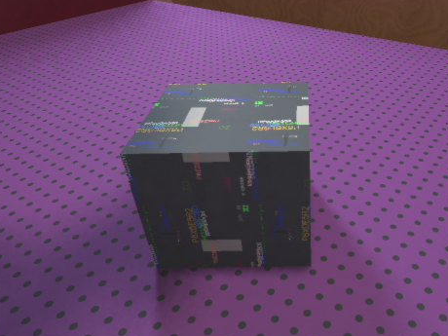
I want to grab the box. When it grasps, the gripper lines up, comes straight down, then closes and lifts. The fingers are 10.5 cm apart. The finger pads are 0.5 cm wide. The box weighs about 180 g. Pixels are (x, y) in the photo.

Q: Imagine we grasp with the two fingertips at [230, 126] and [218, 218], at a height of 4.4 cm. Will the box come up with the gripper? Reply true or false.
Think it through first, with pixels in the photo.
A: Way in: clear.
The fingers overlap it by 4.2 cm from their tips.
Width at the pads: 8.8 cm
Once gripped, the pads press on it about 5° from head-on.
Weight: about 180 g
Center of mass: [236, 170], 0.8 cm horizontally from the middle of where it's gripped
The pads can hold that.
Answer: true
